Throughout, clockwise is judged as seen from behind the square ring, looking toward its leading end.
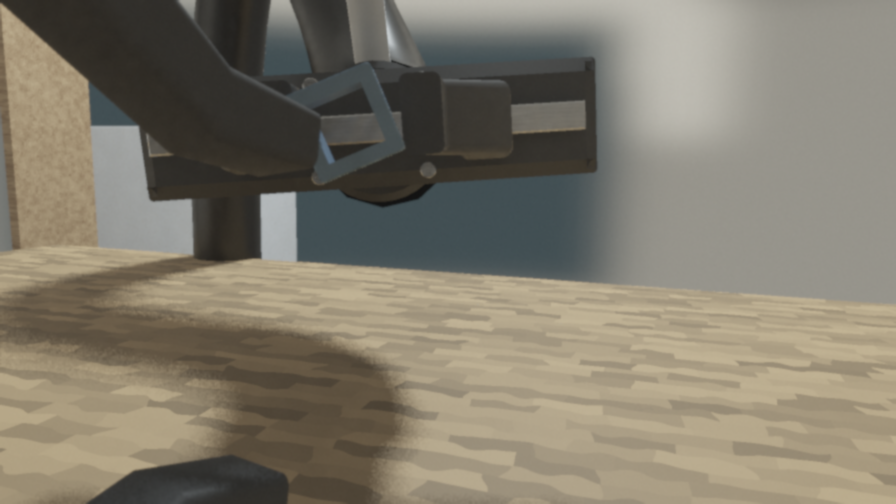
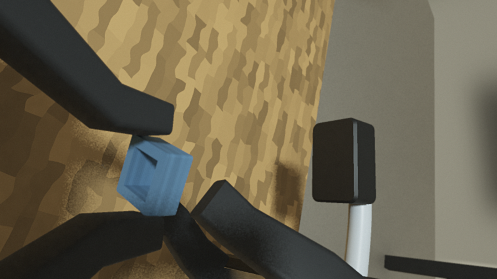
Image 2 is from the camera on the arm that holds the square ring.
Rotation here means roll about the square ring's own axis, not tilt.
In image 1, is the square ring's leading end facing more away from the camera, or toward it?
Toward
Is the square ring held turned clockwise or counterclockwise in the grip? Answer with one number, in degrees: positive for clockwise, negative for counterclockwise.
19
